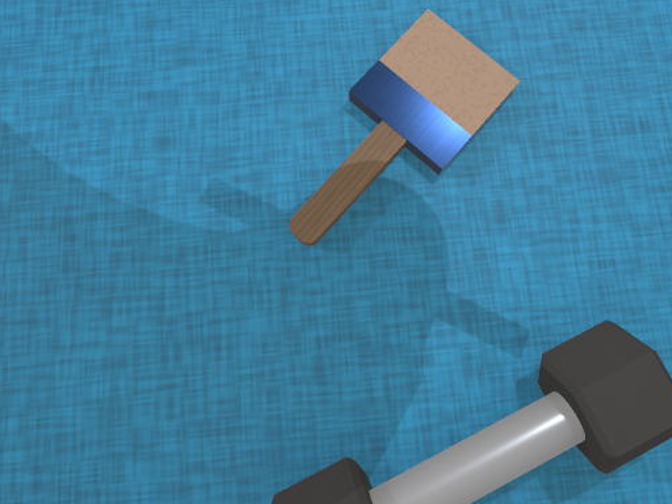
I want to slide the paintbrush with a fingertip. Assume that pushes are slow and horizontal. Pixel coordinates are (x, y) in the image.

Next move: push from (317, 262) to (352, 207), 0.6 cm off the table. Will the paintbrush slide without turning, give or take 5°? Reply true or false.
true
